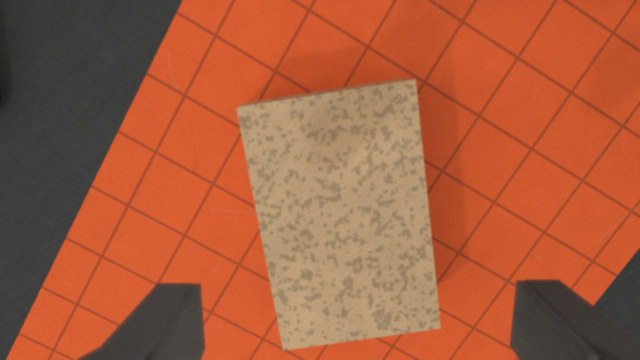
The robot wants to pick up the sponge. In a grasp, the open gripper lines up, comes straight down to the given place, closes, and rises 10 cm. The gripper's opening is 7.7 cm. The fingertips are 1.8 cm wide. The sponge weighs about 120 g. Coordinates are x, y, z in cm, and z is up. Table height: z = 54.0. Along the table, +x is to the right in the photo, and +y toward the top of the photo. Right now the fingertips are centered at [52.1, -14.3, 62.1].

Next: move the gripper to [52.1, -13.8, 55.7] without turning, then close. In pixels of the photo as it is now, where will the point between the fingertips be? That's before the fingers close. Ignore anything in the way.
[342, 216]

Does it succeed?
Yes

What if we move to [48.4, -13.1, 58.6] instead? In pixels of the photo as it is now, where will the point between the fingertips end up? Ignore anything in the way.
[231, 221]

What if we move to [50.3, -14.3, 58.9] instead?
[292, 263]

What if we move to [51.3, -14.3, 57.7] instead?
[323, 247]

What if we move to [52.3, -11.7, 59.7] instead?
[360, 188]
